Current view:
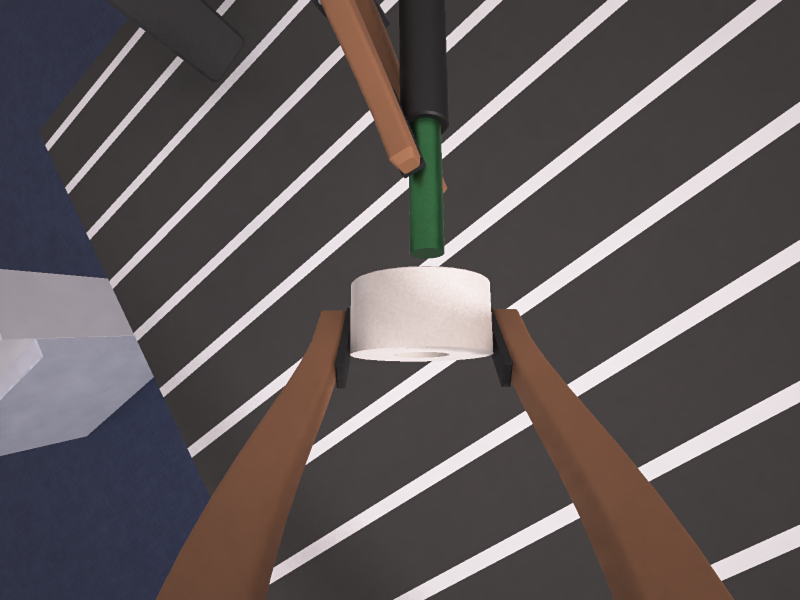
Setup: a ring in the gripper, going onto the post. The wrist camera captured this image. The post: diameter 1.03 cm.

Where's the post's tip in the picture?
x=427, y=253
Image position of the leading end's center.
x=420, y=285
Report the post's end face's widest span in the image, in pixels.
35 px
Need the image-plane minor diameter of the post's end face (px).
11 px
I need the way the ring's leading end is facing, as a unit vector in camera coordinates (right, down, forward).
[-0.01, -0.98, 0.22]
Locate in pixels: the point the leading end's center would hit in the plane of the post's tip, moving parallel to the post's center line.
x=419, y=252
